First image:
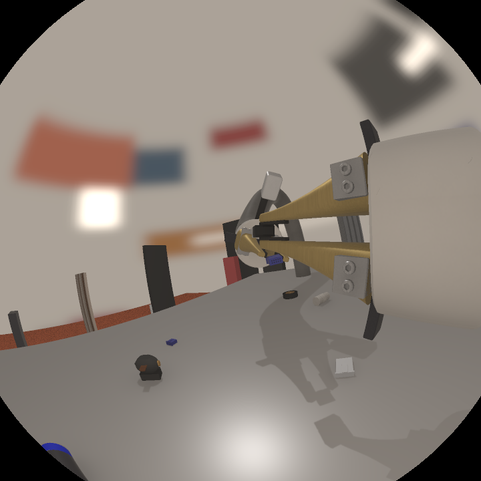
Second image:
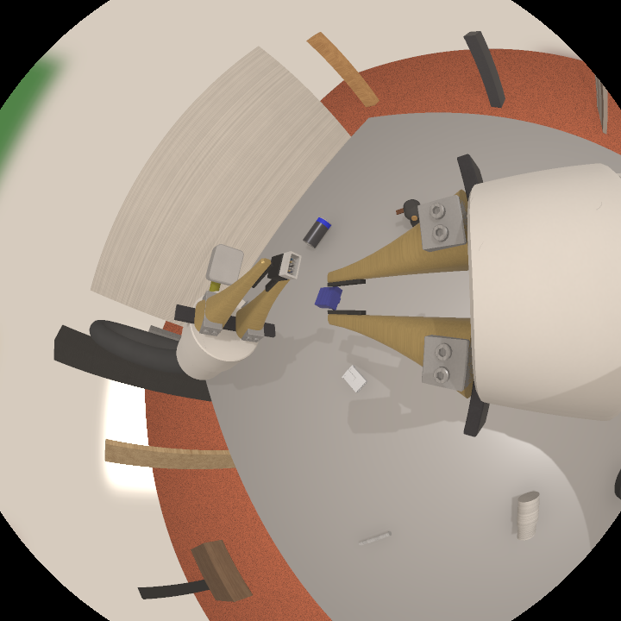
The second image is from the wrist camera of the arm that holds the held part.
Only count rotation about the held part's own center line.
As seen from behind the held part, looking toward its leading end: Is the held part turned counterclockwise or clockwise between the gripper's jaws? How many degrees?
Clockwise, 25 deg
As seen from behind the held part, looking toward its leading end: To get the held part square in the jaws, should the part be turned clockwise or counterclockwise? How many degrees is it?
Counterclockwise, 25 deg
